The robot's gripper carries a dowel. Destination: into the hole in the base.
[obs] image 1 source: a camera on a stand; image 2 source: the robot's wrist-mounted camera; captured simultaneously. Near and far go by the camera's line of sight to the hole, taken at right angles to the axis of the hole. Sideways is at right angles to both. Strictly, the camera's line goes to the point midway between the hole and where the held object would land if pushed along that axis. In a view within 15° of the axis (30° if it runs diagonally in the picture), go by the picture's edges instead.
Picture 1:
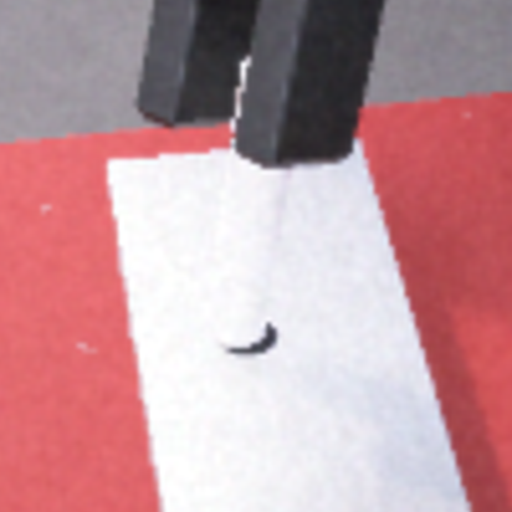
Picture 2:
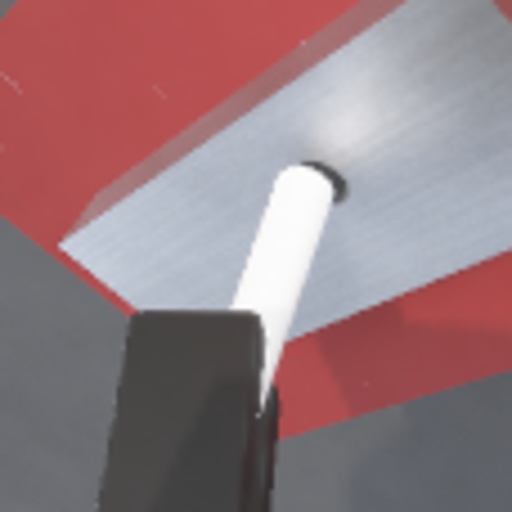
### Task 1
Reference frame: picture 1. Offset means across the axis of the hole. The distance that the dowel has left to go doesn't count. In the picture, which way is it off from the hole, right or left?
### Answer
left
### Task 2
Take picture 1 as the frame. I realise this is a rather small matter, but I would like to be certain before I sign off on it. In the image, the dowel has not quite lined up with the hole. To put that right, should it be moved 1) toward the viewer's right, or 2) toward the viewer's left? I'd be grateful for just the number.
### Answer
1
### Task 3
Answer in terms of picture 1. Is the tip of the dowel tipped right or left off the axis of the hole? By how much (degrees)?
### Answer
12° left
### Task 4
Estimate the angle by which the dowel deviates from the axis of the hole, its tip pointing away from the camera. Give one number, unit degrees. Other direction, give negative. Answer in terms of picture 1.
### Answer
-2
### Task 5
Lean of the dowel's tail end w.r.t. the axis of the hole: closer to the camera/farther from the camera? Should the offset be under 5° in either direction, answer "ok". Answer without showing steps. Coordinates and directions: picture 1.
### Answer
ok
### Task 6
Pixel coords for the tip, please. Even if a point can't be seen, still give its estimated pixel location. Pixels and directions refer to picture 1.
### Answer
[232, 336]
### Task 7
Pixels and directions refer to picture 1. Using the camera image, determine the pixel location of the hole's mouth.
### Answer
[247, 337]
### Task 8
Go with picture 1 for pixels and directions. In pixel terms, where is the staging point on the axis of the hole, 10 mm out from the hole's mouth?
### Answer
[242, 257]
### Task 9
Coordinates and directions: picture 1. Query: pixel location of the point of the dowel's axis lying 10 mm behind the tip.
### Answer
[245, 255]
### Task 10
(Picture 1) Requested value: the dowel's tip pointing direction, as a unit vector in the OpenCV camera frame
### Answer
[-0.17, 0.71, 0.68]
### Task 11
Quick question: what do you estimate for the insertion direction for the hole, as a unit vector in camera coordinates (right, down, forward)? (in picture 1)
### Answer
[0.02, 0.69, 0.73]
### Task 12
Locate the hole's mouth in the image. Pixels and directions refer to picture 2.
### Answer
[323, 183]
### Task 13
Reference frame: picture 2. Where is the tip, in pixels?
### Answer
[308, 177]
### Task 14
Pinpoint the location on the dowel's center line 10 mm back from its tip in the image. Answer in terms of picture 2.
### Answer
[284, 249]
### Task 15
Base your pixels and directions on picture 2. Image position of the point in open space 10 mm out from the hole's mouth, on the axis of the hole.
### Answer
[284, 244]
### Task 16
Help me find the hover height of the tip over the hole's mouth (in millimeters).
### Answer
1
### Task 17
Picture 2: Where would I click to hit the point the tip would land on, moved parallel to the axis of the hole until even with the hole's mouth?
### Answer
[311, 174]
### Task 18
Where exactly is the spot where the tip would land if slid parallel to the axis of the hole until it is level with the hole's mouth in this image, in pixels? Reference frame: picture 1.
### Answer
[232, 341]
